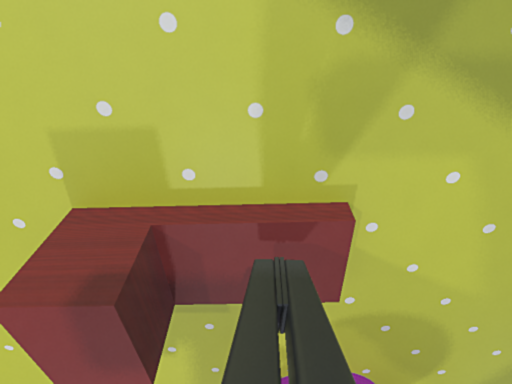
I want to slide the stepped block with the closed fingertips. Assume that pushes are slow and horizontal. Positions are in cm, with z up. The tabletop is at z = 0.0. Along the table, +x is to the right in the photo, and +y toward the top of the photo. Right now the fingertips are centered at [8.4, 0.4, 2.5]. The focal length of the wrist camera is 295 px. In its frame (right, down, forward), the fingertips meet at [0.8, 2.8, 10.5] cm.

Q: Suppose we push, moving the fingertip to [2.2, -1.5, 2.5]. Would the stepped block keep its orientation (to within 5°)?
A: Yes

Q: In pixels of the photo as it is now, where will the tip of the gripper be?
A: [117, 303]
